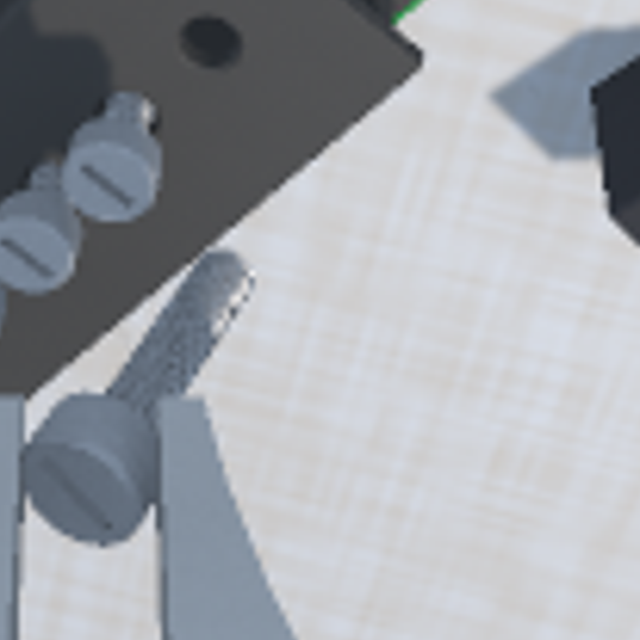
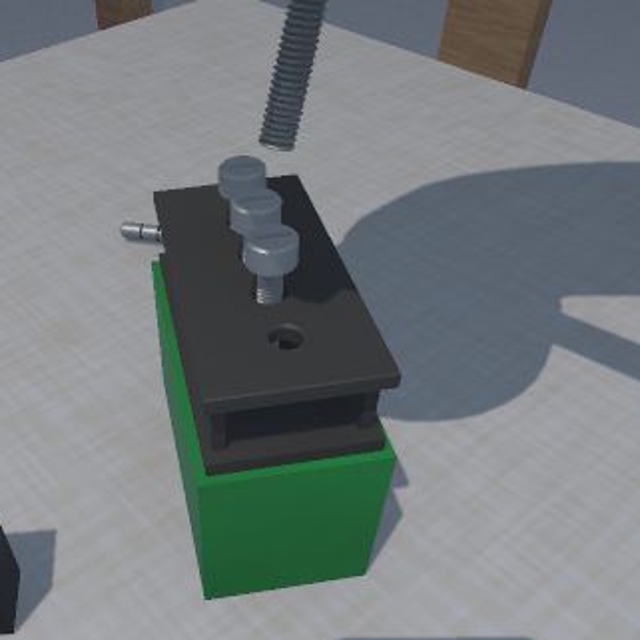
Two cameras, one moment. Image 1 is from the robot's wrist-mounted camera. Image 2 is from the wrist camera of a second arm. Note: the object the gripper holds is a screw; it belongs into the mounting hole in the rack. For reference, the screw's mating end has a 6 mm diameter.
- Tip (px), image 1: (226, 272)
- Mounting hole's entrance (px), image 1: (208, 44)
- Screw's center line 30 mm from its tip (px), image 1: (90, 473)
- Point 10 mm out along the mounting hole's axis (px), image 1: (197, 89)
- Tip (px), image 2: (275, 145)
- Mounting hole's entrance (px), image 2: (286, 336)
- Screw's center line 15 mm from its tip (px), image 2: (300, 35)
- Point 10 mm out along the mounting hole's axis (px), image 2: (288, 296)
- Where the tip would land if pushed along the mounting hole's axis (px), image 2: (266, 353)
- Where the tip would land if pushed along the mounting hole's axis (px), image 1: (266, 48)

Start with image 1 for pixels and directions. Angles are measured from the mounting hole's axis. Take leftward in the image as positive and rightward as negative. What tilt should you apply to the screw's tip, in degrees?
16°

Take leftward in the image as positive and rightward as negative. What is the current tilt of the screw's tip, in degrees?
-16°

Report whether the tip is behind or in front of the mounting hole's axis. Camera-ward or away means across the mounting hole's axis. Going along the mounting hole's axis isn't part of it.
In front

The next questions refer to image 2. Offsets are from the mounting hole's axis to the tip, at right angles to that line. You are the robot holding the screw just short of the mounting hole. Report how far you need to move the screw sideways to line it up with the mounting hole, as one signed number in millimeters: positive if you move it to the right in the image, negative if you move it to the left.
+3.8 mm

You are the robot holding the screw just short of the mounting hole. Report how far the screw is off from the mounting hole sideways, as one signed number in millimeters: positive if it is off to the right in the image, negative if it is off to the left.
-3.8 mm
